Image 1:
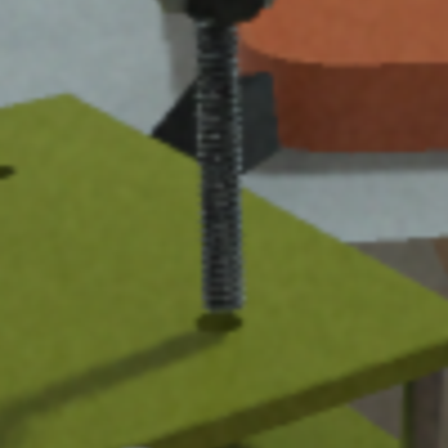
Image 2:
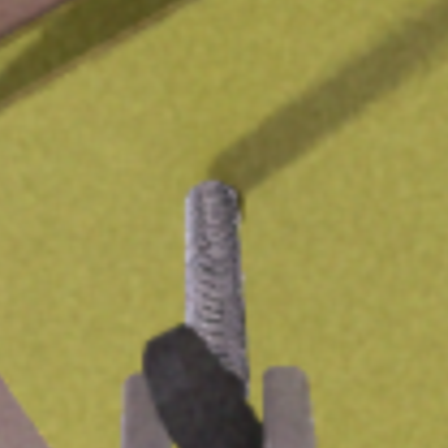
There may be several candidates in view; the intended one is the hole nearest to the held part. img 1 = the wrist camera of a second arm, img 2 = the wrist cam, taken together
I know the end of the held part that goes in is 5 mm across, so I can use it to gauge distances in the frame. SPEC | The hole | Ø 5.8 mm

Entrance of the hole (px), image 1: [218, 322]
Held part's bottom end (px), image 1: [223, 306]
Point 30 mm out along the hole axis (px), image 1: [215, 78]
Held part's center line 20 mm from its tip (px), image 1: [219, 141]
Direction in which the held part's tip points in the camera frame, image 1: [0.06, 0.92, 0.39]
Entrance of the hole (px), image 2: [215, 210]
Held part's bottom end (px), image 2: [211, 203]
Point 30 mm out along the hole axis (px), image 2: [218, 351]
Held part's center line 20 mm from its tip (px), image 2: [214, 305]
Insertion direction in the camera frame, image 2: [-0.03, -0.36, 0.93]
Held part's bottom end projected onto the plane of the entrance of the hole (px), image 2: [211, 191]
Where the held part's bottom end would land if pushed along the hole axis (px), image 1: [223, 329]
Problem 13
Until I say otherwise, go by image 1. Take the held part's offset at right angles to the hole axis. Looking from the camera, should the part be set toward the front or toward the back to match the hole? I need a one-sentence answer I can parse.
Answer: It should be set toward the back.
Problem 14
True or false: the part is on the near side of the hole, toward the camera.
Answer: True
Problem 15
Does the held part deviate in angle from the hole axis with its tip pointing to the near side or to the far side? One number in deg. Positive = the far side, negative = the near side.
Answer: -3.0
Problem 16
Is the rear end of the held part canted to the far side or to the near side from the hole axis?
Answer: Far side
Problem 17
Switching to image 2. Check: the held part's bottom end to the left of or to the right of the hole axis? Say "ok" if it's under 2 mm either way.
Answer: ok
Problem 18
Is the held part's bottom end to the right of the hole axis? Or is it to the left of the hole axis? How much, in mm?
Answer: Left, 0.4 mm
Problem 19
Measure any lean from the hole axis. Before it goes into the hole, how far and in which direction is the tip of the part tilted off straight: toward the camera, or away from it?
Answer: 3.1° toward the camera
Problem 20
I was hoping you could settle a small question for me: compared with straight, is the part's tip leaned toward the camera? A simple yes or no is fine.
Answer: Yes
